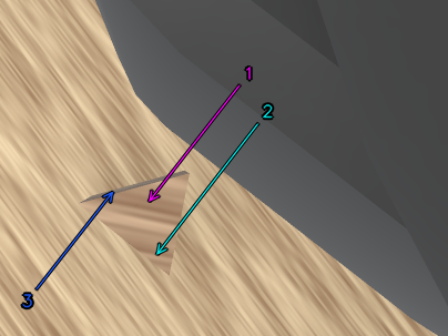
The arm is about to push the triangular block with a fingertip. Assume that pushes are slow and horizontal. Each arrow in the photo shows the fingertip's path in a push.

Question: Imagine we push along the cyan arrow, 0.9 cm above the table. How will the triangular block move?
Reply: It slides, and turns clockwise by about 30° (seen from above).
